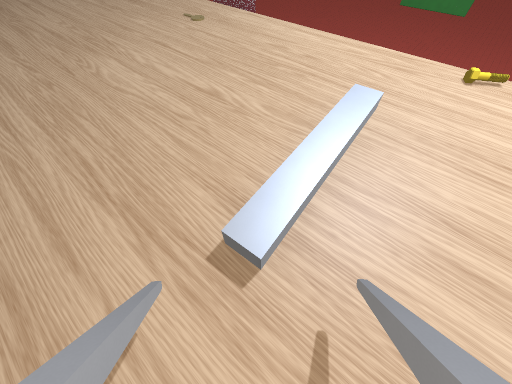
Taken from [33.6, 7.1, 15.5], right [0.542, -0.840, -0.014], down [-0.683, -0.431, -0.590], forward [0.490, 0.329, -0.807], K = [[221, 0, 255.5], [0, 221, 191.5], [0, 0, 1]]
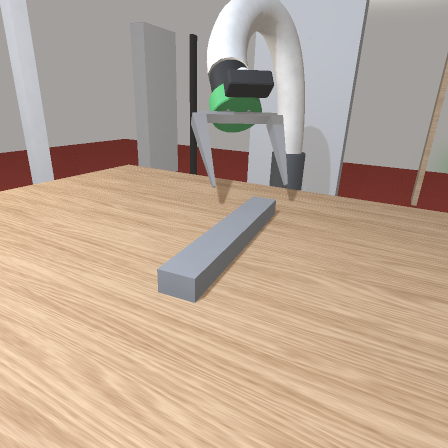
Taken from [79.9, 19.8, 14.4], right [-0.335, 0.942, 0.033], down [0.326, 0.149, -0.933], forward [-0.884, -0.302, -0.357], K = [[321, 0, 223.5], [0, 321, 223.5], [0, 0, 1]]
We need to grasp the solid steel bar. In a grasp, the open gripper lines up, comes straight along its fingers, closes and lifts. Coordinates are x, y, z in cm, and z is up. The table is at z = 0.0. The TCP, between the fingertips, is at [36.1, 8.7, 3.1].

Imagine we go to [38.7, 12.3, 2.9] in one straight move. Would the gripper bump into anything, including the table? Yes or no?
No
